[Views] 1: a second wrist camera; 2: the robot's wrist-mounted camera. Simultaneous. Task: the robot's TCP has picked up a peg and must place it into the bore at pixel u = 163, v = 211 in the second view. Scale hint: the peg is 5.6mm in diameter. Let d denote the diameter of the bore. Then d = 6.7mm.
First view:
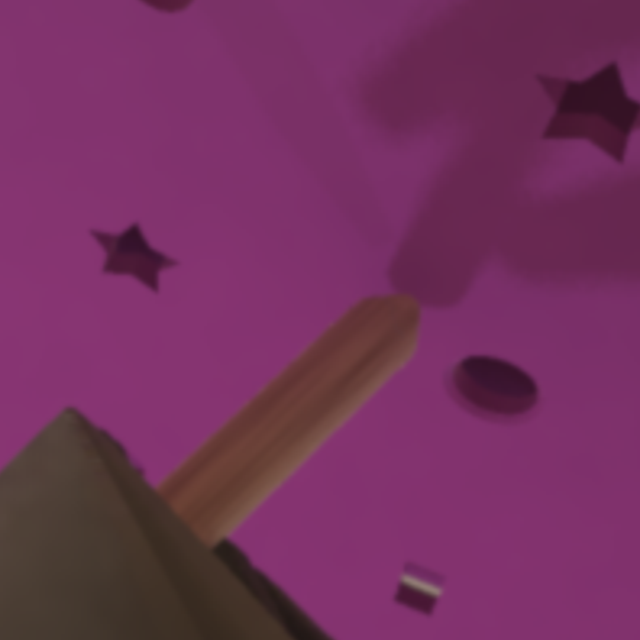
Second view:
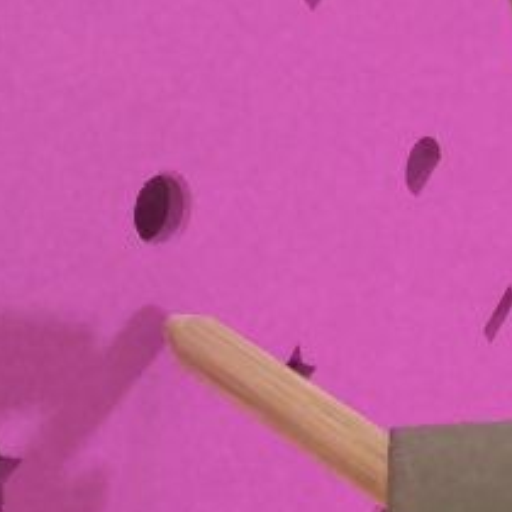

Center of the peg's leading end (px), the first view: (406, 307)
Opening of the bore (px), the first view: (492, 390)
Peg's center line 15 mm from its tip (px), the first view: (294, 413)
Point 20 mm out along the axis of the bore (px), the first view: (401, 594)
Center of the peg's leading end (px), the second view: (171, 324)
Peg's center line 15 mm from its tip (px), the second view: (287, 403)
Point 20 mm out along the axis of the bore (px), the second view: (330, 253)
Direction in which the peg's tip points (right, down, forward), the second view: [-0.75, -0.52, 0.42]
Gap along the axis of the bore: 1.4 mm
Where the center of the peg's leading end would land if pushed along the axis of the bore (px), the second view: (160, 321)
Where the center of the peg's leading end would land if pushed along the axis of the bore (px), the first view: (413, 293)
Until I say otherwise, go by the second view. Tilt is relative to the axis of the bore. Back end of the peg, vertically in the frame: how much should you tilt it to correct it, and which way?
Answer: 15°, up
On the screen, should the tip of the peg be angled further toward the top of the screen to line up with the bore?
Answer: No
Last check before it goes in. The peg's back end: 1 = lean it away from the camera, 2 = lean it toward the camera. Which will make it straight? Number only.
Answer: 2
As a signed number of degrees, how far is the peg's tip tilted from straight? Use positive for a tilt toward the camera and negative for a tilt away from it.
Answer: +8°
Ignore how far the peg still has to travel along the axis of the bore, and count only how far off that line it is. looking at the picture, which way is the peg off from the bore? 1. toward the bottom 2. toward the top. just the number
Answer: 1
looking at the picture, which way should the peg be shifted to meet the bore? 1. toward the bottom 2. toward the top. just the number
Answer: 2
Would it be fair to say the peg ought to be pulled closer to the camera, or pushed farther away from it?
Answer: pulled
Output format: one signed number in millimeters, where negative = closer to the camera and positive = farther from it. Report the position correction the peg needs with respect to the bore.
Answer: -3.7
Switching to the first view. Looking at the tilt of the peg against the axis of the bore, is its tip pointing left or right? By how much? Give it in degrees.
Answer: Right, 14°
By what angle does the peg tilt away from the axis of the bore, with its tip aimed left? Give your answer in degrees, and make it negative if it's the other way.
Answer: -14
